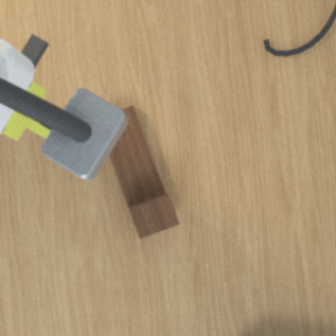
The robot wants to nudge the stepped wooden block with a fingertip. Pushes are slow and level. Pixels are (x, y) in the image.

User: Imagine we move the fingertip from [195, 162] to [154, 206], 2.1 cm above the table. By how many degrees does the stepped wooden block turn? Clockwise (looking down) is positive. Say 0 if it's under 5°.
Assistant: 22
